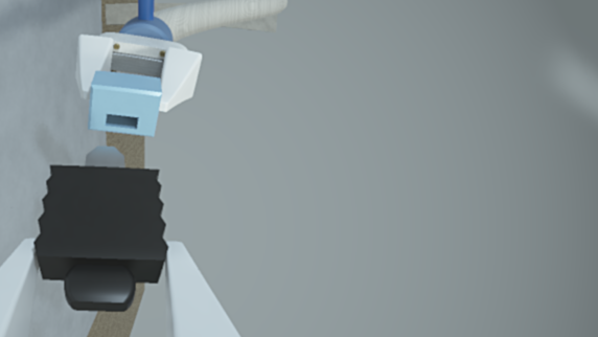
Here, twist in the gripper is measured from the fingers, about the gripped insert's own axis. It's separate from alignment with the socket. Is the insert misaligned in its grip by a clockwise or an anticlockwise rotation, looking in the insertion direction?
Clockwise

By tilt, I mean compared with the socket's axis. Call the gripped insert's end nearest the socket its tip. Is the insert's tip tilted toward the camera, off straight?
Yes.

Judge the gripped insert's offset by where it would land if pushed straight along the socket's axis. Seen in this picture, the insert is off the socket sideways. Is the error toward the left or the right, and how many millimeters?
Toward the left, 6.3 mm

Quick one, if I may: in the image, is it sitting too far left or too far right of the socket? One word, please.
left

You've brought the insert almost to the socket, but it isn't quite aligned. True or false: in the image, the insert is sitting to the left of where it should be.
True

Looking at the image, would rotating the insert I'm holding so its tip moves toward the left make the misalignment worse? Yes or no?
Yes

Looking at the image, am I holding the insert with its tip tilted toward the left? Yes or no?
Yes

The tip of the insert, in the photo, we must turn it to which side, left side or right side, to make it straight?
right
